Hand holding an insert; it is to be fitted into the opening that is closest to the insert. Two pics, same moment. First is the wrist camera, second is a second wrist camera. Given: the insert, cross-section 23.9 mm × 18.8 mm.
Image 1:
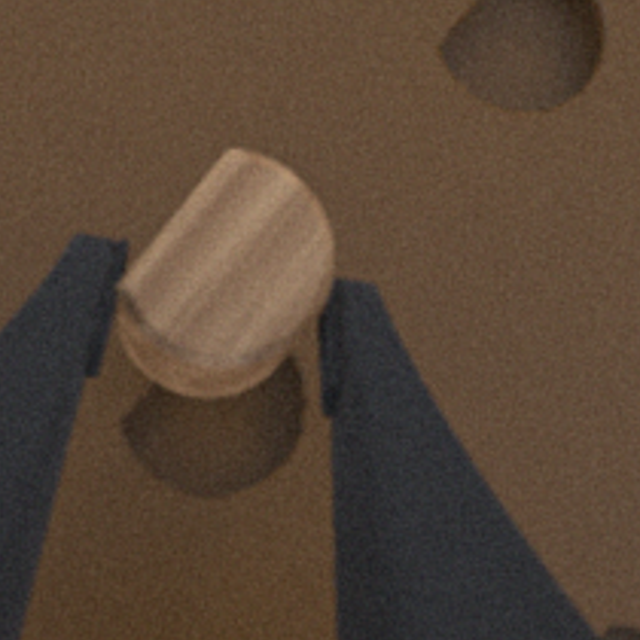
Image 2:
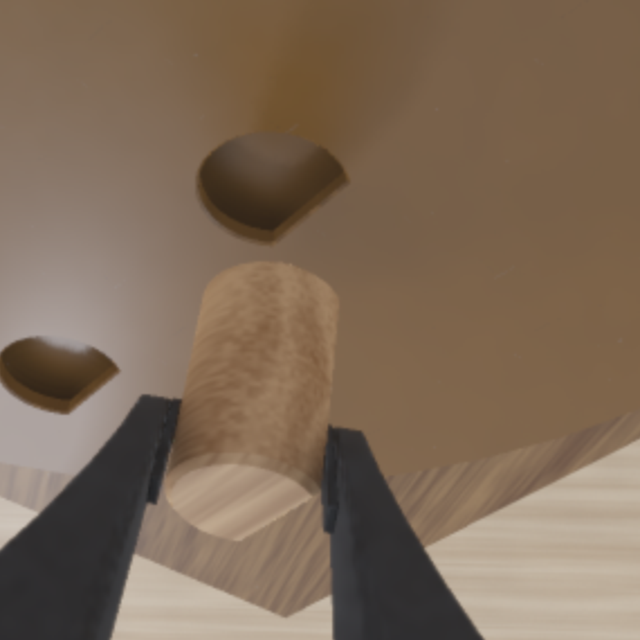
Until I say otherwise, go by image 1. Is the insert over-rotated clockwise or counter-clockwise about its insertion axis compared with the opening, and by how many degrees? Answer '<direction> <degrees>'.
counter-clockwise 2
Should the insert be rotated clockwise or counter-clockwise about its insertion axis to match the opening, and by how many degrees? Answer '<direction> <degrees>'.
clockwise 2
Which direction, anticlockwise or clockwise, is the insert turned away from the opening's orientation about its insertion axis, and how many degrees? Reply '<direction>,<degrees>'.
anticlockwise,2
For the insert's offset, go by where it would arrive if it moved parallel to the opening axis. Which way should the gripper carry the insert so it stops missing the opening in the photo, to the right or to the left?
It should carry it to the right.
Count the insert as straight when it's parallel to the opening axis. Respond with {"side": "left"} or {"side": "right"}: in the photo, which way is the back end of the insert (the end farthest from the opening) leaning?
{"side": "right"}
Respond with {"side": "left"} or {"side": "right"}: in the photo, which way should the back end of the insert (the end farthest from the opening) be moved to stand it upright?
{"side": "left"}
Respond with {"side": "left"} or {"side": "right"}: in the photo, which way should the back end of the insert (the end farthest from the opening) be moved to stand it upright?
{"side": "left"}
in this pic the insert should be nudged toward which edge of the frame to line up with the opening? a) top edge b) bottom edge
b
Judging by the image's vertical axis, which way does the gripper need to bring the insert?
Down
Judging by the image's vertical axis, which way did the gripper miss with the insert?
Up
